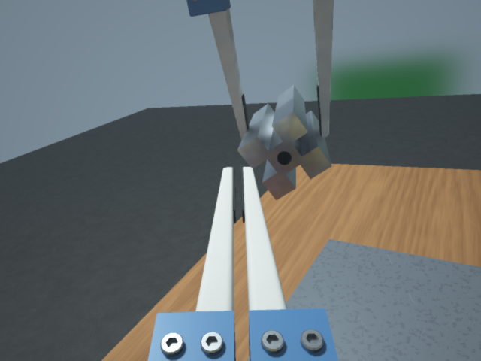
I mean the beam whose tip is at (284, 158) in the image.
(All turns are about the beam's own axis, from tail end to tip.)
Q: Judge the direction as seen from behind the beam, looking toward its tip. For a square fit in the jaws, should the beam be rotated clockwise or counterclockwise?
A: counterclockwise
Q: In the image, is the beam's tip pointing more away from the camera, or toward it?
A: toward
